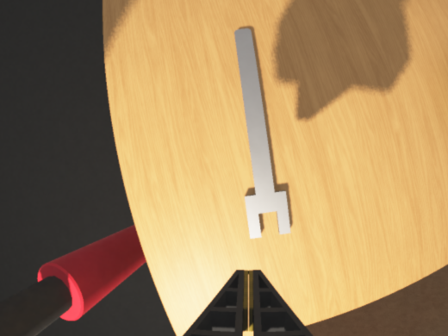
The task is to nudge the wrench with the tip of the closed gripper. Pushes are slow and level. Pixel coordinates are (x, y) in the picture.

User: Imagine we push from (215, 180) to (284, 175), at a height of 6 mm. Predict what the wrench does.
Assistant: It slides, and turns counterclockwise by about 20° (seen from above).
